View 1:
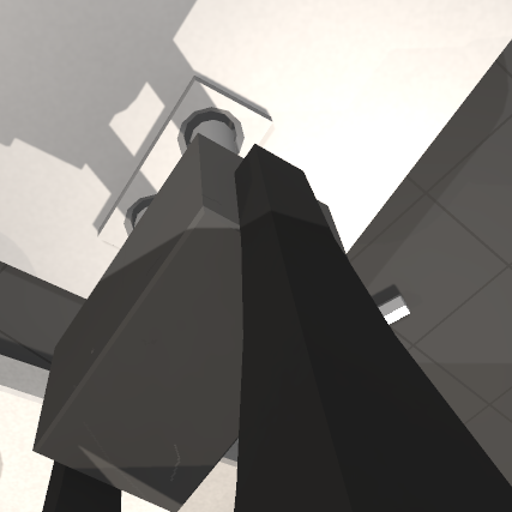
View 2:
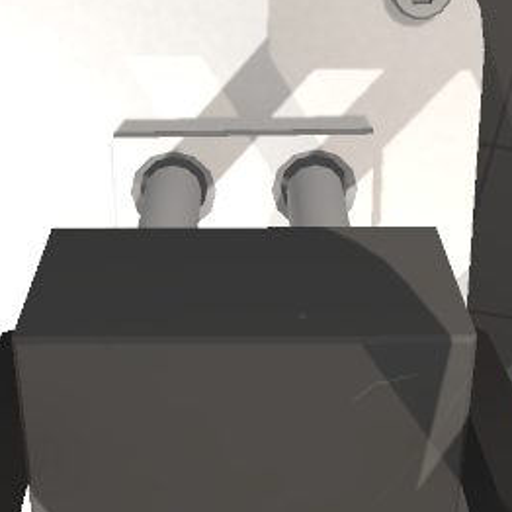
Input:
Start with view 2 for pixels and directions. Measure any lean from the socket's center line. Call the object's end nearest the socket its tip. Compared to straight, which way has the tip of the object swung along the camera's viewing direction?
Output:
Toward the camera
